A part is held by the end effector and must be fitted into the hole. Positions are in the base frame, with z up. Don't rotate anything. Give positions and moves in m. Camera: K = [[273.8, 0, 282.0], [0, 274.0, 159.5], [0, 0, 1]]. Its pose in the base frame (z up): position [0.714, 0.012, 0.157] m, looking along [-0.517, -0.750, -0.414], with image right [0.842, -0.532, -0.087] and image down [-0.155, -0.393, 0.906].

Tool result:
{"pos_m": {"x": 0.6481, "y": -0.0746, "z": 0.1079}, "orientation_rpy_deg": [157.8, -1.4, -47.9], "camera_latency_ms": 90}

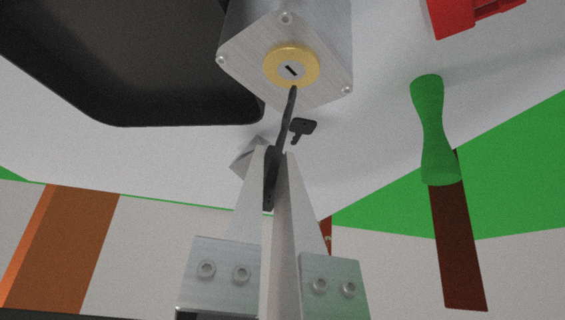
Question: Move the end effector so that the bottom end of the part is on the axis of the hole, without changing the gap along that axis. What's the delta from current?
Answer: {"x": -0.0039, "y": -0.0016, "z": 0.0000}
